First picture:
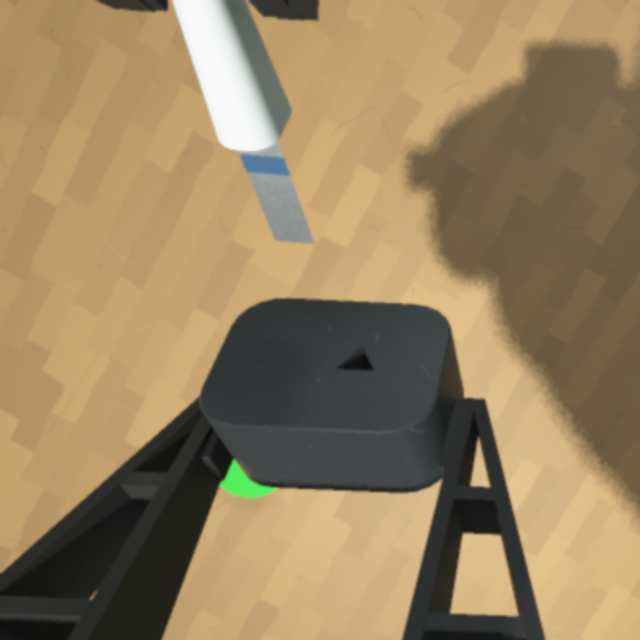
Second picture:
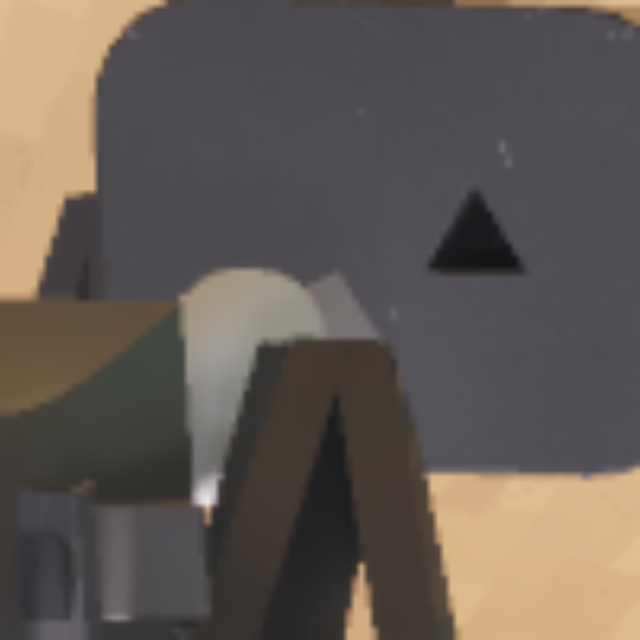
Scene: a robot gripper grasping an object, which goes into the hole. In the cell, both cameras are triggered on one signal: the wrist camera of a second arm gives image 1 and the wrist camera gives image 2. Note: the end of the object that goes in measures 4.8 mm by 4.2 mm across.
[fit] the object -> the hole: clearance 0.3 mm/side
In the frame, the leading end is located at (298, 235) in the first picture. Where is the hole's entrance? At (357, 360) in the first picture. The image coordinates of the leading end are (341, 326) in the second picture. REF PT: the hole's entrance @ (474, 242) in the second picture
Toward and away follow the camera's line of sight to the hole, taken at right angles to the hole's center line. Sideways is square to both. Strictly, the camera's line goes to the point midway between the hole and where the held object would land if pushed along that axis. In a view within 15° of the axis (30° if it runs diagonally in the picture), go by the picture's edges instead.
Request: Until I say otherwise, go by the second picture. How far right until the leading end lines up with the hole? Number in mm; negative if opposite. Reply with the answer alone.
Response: 0.5
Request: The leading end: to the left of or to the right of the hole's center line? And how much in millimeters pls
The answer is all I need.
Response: Left, 0.5 mm
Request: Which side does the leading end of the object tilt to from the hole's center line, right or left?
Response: Left
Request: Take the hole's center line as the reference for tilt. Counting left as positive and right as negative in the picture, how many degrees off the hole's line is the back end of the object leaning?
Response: -2°
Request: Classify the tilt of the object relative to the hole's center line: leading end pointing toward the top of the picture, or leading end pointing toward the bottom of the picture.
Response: Up
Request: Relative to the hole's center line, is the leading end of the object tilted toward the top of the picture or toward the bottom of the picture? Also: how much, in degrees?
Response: Up, 3 degrees
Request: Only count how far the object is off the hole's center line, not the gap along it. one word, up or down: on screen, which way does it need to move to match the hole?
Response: up
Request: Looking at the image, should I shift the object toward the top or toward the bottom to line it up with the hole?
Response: Shift it toward the top of the image.
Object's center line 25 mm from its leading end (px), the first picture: (219, 27)
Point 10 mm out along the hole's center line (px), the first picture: (339, 313)
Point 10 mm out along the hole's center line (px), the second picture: (429, 256)
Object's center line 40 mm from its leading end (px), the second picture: (63, 484)
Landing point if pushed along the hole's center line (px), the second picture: (468, 281)
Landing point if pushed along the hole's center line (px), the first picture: (351, 371)
